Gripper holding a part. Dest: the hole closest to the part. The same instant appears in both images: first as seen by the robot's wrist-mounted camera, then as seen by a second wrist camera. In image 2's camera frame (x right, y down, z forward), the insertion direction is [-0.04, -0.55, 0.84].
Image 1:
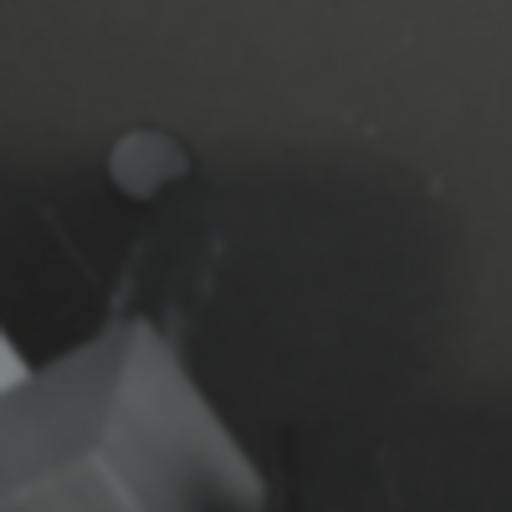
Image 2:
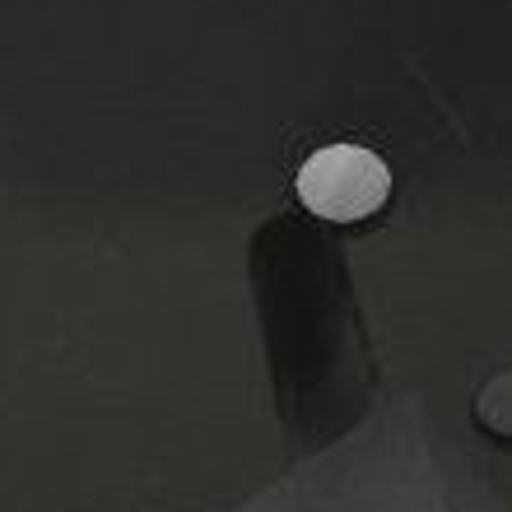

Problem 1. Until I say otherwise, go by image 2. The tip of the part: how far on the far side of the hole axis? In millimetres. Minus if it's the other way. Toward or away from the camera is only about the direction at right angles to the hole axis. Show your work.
Image 2: leading end at (293,252), hole at (344,191)
Image 1: leading end at (189,209), hole at (148,170)
Let g be the gap along the axis, d the offset away from image 2's camera, and s the offset to the right in image 2
s ≈ -4.0 mm
In image 2 it looks 4.2 mm out along the axis: 0.47 g + 0.88 d + 0.02 s = 4.2
In image 1 it looks 2.8 mm out along the axis: 0.32 g - 0.94 d + 0.13 s = 2.8
Solving: g = 9.6 mm, d = -0.3 mm
Answer: -0.3
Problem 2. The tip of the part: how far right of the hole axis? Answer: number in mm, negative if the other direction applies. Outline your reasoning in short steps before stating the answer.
Leading end at (293,252), hole at (344,191)
Gap along the axis ≈ 9.5 mm
Pushed straight in, it lands at (291,190)
Its miss has a component of 52.3 px left
Scale that way ≈ 13.21 px/mm
Offset = 52.3 / 13.21 = 4.0 mm
Answer: -4.0
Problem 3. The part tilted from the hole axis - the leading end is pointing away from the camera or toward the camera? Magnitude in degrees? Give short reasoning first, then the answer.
If it were straight, the part would be seen about 29° from end-on
It's seen about 26° from end-on
Its rear end leans 29 - 26 = 3° toward the camera, so its leading end points away from the camera
Answer: Away, 3°
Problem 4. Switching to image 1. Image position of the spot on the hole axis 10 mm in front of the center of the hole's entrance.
(143,207)
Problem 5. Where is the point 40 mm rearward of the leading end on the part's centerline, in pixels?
(117,439)
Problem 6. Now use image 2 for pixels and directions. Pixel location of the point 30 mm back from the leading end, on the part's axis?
(343,454)
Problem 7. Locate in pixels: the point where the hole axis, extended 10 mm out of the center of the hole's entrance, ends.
(348,256)
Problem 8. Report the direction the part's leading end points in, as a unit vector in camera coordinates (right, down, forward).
[-0.14, -0.48, 0.87]
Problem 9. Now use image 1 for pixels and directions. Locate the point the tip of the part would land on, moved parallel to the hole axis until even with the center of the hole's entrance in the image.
(192,173)
